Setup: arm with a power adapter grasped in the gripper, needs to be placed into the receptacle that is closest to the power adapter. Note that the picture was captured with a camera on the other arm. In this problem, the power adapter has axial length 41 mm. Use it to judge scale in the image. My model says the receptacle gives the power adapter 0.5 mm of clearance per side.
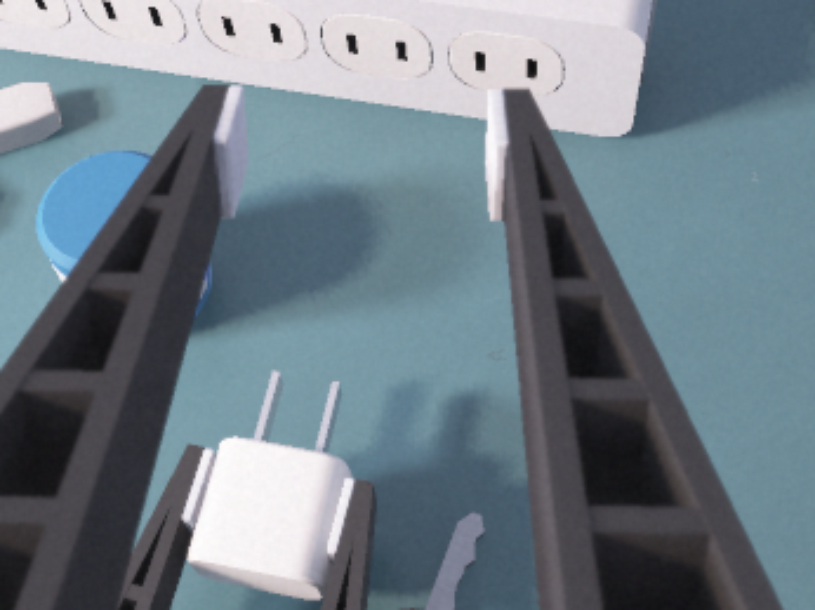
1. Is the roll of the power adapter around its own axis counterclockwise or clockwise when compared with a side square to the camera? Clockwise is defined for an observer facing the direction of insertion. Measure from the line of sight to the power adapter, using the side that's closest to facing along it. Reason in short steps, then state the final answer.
Across its tip, its midline runs from (275, 375) to (341, 386)
Square to the camera, that would run from (275, 372) to (341, 389)
So it's rolled about 13° counterclockwise
Answer: counterclockwise
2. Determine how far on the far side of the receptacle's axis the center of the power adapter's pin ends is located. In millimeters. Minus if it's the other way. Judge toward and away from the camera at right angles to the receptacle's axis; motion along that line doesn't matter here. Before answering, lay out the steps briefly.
Tip at (308, 380), receptacle at (376, 47)
Gap along the axis ≈ 89.2 mm
Pushed straight in, it lands at (404, 56)
Its miss has a component of 0.0 px away from the camera
Scale that way ≈ 2.47 px/mm
Offset = 0.0 / 2.47 = 0.0 mm
Answer: 0.0
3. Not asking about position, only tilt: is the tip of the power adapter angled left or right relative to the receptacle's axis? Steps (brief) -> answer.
Tip at (308, 380)
30 mm back along its center line: (270, 523)
If it were straight, that would be at (266, 520)
The difference has a component of 4.7 px right
At about 5.13 px/mm, that's 4.7 / 5.13 = 0.9 mm
Its back end leans asin(0.9 / 30) = 2° that way, so its tip points left
Answer: left
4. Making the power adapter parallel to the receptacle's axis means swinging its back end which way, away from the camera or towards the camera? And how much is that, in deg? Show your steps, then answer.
Tip at (308, 380)
30 mm back along its center line: (270, 523)
If it were straight, that would be at (266, 520)
The difference has a component of 1.1 px away from the camera
At about 1.41 px/mm, that's 1.1 / 1.41 = 0.8 mm
Its back end leans asin(0.8 / 30) = 2° that way, so its tip points towards the camera
Answer: towards, 2°
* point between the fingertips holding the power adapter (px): (283, 473)
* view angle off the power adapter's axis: 70°
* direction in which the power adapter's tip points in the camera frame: [0.20, -0.83, 0.52]
